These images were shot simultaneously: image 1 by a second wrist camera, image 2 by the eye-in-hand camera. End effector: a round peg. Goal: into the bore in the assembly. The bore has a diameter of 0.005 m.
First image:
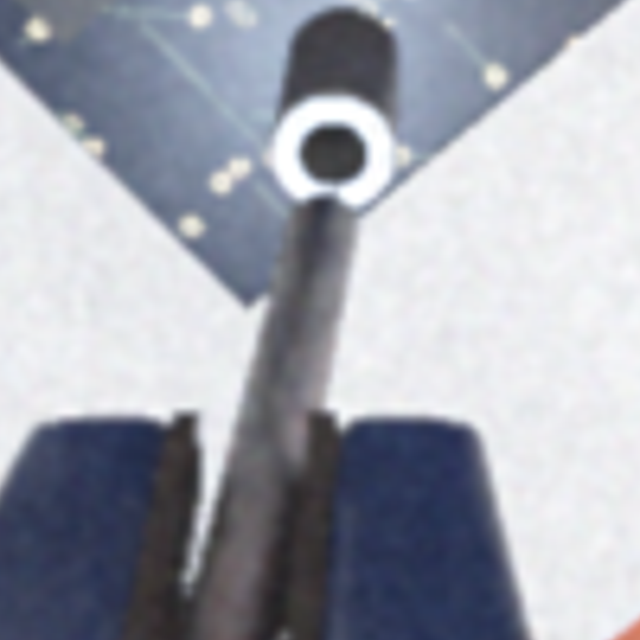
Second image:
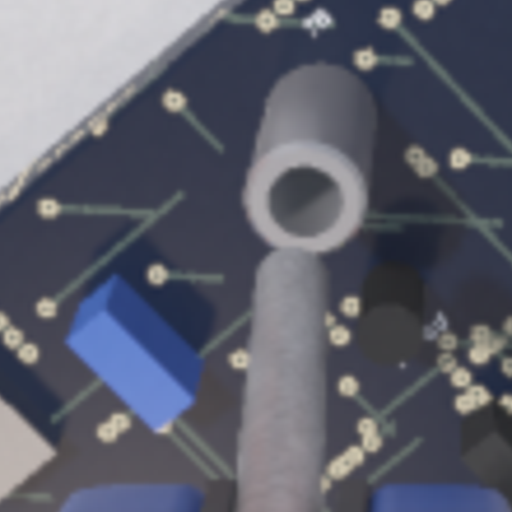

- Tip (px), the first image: [324, 224]
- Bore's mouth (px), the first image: [333, 154]
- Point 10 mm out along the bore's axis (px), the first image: [324, 230]
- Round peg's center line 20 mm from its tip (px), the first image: [279, 417]
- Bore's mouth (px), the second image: [305, 201]
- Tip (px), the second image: [292, 280]
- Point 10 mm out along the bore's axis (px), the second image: [292, 270]
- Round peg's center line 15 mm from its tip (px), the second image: [284, 406]
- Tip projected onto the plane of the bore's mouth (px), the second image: [305, 209]
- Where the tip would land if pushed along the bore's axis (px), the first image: [333, 146]
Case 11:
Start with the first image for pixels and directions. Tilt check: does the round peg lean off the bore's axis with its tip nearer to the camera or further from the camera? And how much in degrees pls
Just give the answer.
0°
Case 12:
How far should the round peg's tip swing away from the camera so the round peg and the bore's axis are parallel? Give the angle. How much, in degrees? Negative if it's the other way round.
0
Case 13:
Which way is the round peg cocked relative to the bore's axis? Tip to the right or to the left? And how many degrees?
3° right
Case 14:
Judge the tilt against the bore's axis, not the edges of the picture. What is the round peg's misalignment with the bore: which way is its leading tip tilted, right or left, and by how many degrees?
Right, 3 degrees
